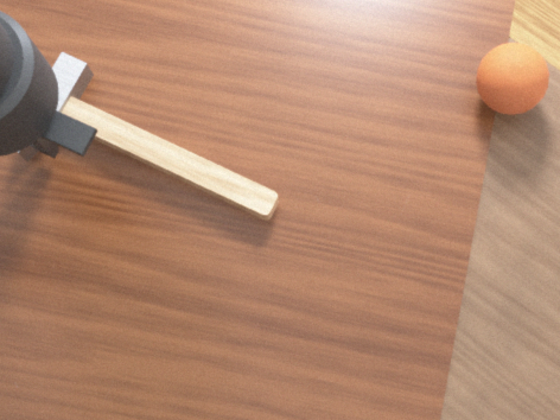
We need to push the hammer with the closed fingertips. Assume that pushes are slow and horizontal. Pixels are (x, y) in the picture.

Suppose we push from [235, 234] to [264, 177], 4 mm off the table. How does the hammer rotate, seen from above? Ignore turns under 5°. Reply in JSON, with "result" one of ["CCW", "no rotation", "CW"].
{"result": "CCW"}

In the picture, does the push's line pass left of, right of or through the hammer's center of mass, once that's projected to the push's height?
Right of it

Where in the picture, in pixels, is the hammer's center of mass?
[69, 107]

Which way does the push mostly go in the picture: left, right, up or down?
up
